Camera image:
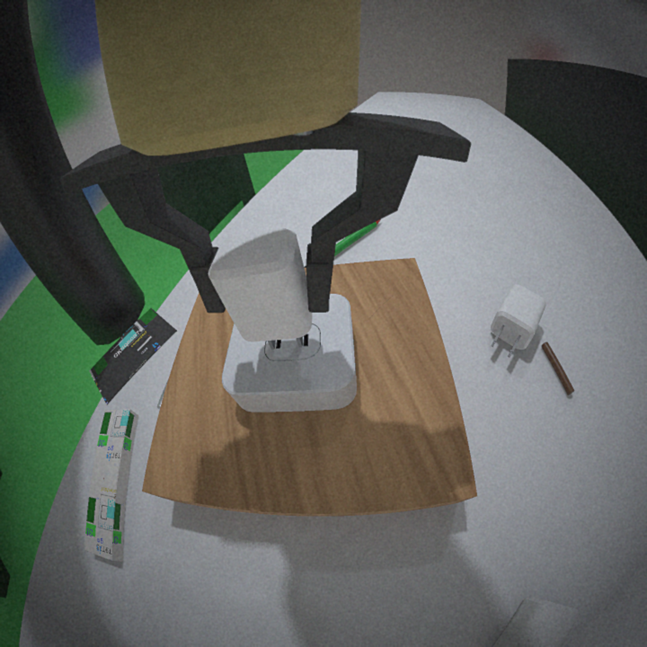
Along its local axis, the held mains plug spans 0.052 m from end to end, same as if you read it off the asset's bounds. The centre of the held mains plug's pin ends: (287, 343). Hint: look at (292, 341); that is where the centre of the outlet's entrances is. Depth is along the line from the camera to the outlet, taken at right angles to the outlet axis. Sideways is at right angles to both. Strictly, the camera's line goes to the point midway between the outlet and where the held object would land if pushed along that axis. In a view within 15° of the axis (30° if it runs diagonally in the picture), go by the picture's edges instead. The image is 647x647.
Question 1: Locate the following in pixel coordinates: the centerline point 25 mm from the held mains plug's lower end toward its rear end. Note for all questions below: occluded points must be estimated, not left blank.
(272, 305)
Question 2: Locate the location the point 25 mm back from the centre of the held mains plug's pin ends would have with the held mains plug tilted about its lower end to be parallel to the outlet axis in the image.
(272, 304)
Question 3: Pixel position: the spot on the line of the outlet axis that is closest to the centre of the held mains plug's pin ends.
(291, 339)
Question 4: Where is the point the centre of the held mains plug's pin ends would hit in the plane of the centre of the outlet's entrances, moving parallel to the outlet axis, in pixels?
(288, 344)
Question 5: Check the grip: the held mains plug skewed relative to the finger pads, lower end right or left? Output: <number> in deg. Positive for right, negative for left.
+8
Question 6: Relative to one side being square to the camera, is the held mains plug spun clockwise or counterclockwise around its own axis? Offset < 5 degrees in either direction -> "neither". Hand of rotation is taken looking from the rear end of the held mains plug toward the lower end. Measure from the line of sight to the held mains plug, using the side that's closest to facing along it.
clockwise
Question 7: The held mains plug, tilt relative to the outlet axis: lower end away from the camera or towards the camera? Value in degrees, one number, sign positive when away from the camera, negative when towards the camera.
0
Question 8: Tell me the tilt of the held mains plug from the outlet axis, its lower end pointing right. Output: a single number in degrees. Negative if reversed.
0
